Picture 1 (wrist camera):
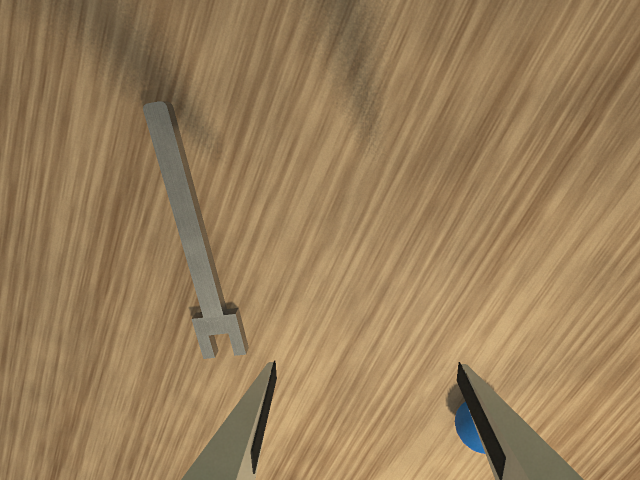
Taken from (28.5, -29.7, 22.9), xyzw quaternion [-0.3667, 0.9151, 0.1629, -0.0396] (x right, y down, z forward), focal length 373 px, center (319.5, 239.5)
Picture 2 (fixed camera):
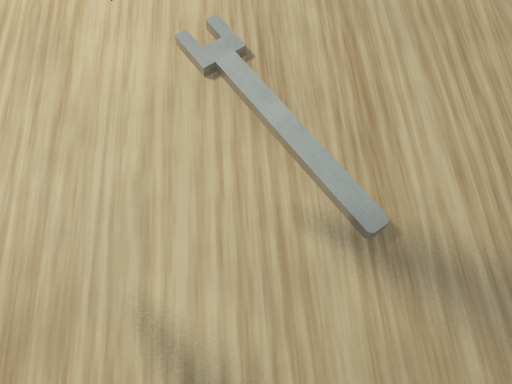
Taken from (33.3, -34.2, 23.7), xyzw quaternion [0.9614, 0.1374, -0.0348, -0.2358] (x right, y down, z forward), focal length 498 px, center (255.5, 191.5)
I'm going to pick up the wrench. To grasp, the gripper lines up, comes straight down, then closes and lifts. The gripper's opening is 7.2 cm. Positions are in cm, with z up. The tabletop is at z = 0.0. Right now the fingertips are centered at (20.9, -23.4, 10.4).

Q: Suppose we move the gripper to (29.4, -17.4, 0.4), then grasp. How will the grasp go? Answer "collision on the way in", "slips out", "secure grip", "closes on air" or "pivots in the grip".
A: secure grip
